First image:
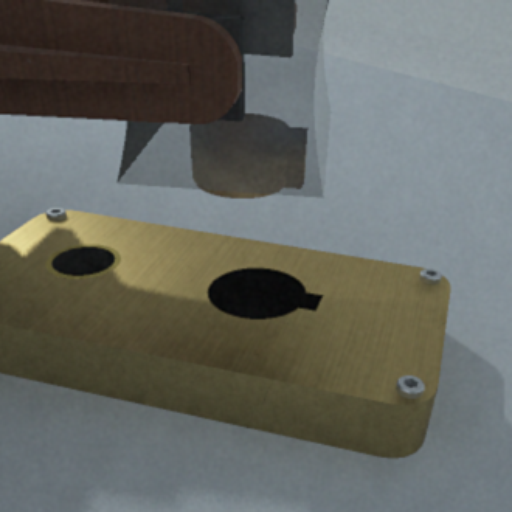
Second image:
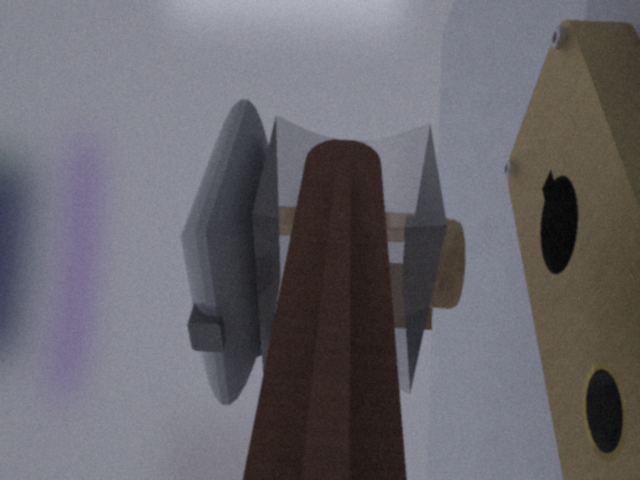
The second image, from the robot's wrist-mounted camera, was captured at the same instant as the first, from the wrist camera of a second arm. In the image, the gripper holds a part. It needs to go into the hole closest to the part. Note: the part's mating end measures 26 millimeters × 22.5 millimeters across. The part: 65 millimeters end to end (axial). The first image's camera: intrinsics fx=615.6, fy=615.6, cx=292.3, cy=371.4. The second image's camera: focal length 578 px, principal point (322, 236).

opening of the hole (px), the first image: (257, 291)
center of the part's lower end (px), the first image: (241, 180)
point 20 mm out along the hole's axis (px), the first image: (257, 215)
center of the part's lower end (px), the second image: (455, 264)
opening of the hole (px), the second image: (557, 225)
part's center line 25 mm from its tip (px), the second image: (356, 258)
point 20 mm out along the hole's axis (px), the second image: (475, 220)
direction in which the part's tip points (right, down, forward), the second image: [1.00, 0.06, -0.03]
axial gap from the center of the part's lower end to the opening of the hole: 23.7 mm
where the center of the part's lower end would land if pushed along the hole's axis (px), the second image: (550, 269)
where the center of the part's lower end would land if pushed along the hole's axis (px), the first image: (241, 269)
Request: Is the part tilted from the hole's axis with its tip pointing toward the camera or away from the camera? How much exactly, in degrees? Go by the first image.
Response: 0.1° away
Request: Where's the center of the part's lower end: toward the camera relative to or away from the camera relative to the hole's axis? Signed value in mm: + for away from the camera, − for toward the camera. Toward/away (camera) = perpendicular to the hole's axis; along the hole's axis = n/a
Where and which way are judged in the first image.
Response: +10.9
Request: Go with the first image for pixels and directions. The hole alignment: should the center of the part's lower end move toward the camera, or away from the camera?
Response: toward
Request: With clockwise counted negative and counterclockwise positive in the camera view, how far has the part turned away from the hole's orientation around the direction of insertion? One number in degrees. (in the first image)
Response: +10.9°
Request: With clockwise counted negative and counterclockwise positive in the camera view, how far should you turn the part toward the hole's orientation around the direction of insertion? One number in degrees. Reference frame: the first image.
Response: -10.9°
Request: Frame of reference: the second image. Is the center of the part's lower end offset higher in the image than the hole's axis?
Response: no
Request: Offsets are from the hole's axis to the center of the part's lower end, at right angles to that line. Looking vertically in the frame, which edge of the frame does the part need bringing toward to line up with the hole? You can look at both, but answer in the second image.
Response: The top edge
